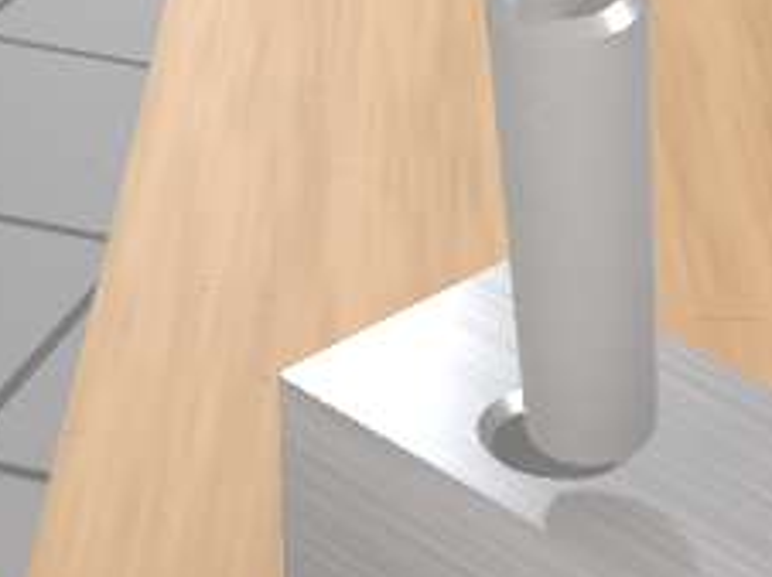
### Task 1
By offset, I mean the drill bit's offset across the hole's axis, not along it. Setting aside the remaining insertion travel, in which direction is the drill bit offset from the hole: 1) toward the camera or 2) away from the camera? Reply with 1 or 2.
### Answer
1
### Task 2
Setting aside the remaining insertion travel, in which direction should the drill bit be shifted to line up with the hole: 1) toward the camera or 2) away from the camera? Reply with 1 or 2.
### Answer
2
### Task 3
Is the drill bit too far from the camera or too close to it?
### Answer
Too close to the camera, by 4.1 mm.
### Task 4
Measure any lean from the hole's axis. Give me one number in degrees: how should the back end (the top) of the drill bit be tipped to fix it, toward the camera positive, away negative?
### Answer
-13°
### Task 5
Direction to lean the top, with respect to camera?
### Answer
Away from the camera.
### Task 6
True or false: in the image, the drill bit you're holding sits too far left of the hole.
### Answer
False
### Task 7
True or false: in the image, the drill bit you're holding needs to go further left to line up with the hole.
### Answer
True
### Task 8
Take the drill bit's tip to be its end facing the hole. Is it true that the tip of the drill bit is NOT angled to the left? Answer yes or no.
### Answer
yes
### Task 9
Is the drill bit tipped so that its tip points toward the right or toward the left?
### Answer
Its tip points toward the right.
